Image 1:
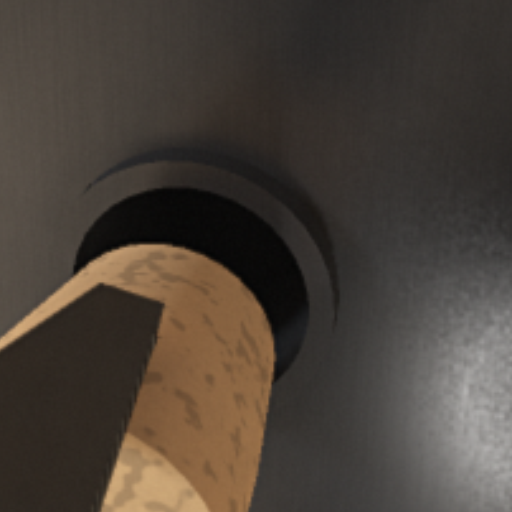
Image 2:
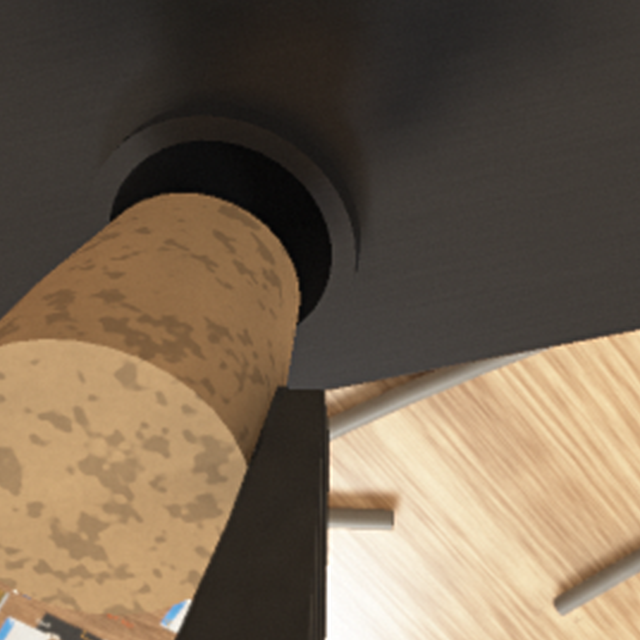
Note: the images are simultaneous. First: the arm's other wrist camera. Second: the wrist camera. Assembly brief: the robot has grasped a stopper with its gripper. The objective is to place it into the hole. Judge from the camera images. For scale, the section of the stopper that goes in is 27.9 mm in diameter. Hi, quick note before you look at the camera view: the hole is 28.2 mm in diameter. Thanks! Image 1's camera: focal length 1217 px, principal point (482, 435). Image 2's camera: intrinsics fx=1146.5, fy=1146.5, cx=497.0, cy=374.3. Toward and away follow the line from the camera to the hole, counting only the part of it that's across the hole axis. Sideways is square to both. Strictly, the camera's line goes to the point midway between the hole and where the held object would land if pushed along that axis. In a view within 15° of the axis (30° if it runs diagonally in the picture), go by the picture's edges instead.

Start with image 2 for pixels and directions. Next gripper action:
It's lined up and straight, so slide it straight in.
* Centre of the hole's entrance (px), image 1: (191, 301)
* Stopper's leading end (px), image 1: (166, 346)
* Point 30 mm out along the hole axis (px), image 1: (121, 427)
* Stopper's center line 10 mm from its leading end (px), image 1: (142, 389)
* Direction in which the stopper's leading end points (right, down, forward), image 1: [0.02, -0.50, 0.86]
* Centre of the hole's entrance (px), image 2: (220, 247)
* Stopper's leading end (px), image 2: (197, 289)
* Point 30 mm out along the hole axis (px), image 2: (154, 364)
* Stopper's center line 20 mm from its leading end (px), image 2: (149, 374)
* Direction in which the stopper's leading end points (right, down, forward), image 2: [0.02, -0.50, 0.86]
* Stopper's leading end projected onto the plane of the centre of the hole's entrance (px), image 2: (221, 247)
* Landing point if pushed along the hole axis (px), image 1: (191, 301)
